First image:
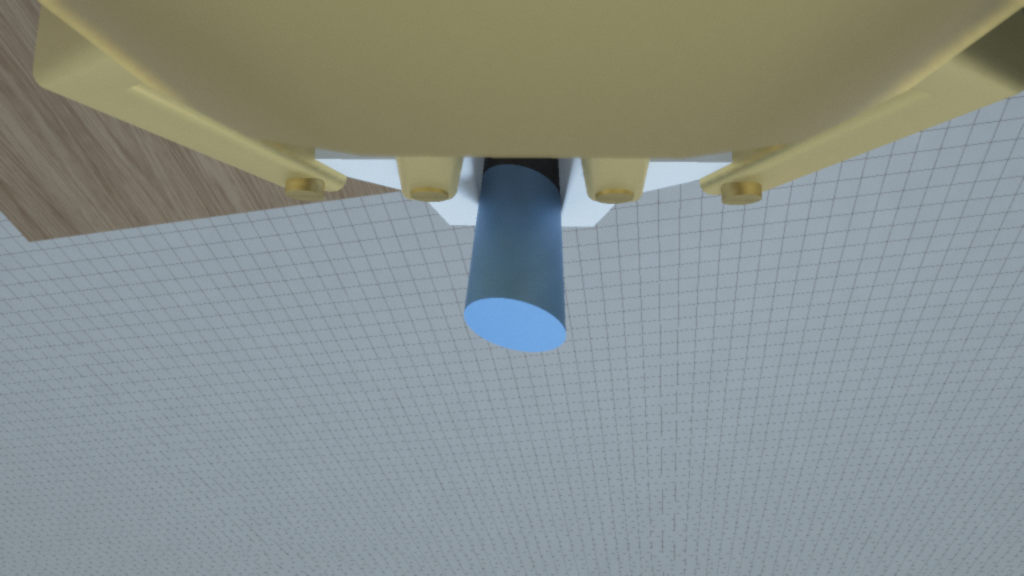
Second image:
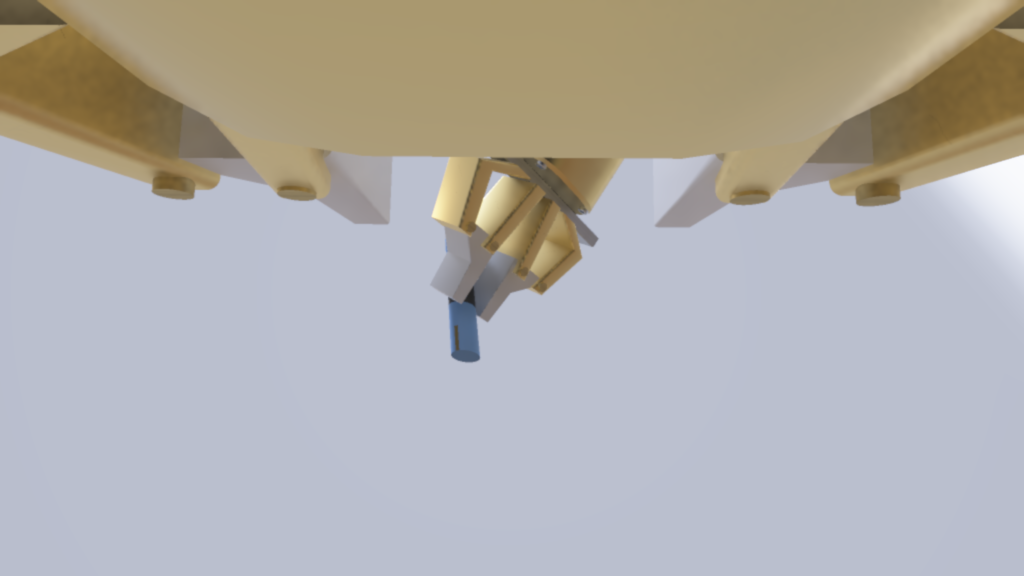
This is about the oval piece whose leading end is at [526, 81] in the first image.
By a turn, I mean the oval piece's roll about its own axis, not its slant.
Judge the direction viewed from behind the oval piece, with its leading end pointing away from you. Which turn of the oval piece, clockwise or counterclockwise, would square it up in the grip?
counterclockwise
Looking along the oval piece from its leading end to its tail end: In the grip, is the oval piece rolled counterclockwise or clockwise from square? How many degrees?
counterclockwise, 24°
